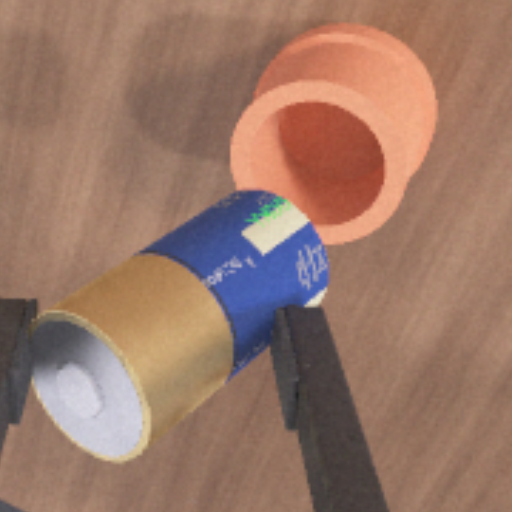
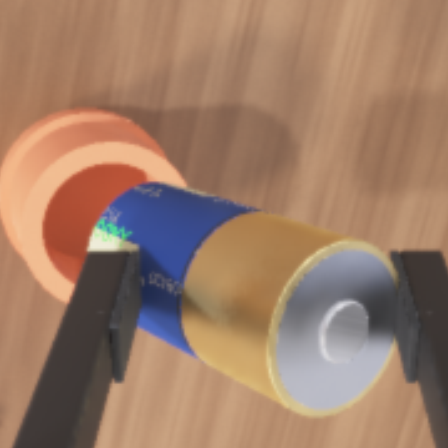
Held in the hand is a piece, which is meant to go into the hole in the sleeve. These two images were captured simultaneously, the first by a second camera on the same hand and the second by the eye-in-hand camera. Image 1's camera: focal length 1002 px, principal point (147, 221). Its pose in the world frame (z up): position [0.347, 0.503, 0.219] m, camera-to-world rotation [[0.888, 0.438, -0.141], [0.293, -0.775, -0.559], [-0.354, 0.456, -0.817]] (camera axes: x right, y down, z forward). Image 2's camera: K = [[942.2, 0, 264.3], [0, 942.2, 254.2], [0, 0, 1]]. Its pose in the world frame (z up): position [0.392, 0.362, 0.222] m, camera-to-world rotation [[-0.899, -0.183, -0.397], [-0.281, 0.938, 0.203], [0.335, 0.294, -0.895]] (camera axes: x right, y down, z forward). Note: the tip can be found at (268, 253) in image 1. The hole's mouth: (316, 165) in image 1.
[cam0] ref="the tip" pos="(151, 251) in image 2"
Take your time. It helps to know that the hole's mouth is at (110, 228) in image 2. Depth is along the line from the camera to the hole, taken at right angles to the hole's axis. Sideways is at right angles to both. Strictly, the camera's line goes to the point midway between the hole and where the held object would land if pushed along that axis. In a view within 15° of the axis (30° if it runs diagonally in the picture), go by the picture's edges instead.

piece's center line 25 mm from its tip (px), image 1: (184, 314)
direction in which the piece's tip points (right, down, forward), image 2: [-0.62, -0.22, 0.75]
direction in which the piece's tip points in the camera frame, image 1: [0.64, -0.39, 0.66]

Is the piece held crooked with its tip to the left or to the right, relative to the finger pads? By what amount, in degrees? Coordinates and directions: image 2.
39 degrees left
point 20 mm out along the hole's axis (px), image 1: (293, 208)

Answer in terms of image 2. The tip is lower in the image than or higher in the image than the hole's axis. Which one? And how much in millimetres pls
4.2 mm higher

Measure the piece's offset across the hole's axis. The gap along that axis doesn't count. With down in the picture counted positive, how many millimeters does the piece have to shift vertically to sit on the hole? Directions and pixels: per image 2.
4.2 mm

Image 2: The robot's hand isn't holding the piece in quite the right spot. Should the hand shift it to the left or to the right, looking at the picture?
It should shift it to the left.

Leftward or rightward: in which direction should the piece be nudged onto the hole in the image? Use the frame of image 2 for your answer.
Leftward
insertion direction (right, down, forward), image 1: [0.35, -0.46, 0.82]
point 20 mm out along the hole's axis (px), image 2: (130, 256)
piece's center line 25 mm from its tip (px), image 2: (234, 286)
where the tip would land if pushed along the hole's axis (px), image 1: (306, 182)
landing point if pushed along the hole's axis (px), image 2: (117, 208)

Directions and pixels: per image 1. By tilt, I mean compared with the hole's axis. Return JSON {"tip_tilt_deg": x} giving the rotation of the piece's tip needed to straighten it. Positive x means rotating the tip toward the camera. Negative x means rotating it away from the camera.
{"tip_tilt_deg": -8}

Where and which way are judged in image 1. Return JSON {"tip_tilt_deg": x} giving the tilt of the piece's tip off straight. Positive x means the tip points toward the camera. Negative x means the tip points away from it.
{"tip_tilt_deg": 8}
